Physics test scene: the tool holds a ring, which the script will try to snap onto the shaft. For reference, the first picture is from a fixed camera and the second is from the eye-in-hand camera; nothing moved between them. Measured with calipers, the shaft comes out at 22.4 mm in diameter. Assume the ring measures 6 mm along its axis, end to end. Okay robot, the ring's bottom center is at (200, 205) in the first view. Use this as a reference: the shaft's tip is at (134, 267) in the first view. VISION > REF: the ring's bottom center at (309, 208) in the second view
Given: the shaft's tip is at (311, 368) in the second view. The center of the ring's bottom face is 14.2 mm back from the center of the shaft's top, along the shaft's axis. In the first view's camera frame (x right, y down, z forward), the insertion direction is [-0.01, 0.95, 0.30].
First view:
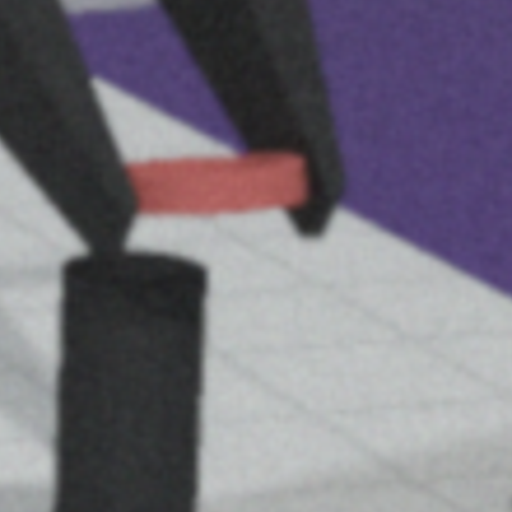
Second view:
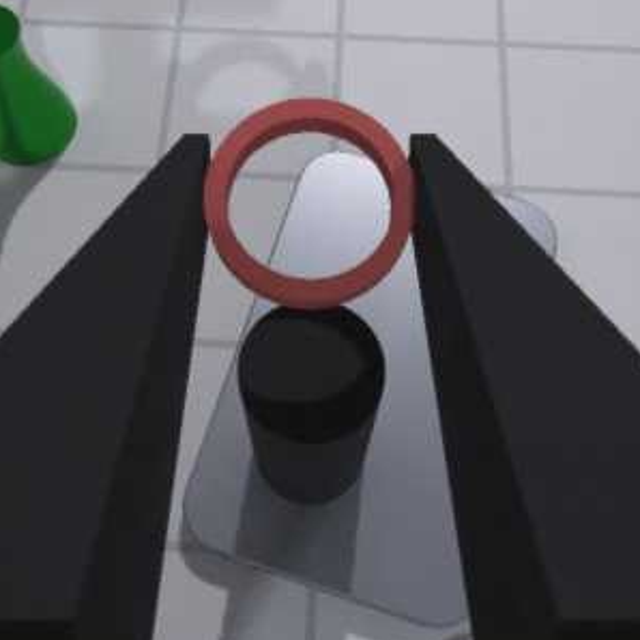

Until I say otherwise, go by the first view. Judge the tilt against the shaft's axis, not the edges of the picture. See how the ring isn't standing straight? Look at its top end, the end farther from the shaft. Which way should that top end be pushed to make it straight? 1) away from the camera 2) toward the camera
2

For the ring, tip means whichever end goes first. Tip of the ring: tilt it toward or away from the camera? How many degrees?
Away, 8°

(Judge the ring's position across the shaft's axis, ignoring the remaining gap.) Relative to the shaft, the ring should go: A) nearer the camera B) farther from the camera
B

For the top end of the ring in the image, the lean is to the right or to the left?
left
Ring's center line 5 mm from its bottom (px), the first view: (199, 171)
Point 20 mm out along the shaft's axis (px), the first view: (139, 138)
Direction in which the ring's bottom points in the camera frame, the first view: [0.06, 0.99, 0.16]
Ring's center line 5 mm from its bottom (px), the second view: (310, 197)
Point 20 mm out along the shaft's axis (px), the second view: (312, 324)
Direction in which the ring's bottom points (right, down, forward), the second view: [-0.01, 0.31, 0.95]
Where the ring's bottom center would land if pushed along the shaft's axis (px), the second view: (309, 247)
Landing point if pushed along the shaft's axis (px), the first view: (196, 300)
